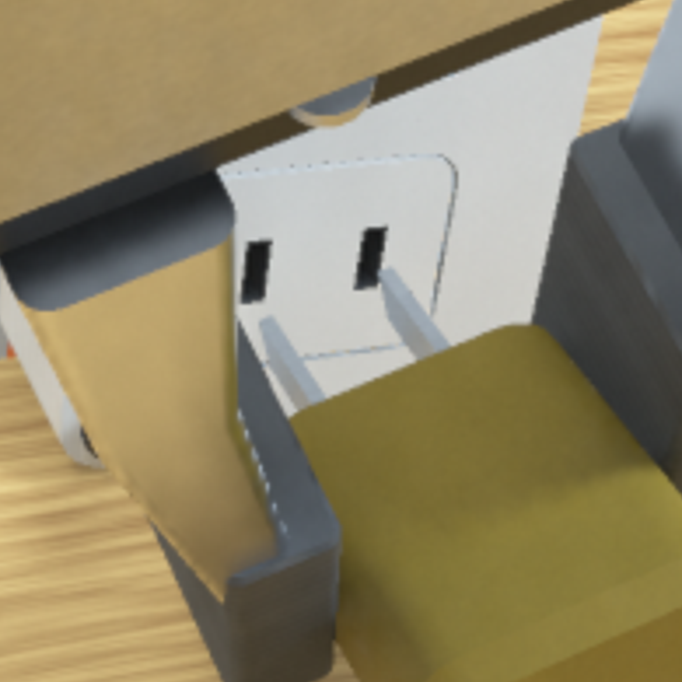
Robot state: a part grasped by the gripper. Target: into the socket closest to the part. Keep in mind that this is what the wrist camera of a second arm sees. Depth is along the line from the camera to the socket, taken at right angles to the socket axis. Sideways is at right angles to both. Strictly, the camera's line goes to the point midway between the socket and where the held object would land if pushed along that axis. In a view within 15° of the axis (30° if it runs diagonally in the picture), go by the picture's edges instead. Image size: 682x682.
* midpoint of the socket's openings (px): (313, 265)
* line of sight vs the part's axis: 42 deg
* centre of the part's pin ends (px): (329, 315)
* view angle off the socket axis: 41 deg
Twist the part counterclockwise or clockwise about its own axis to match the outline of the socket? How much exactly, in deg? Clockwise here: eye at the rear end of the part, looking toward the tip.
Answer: clockwise, 19 deg
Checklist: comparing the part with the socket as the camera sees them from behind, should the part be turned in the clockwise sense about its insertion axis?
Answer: Yes
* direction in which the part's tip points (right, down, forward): [-0.38, -0.57, 0.73]
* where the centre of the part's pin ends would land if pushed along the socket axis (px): (287, 255)
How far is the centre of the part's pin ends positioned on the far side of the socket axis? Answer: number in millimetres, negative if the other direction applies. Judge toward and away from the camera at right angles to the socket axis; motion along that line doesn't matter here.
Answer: -3.1
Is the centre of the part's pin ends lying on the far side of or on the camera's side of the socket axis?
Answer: camera's side
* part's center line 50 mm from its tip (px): (561, 652)
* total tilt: 0 deg
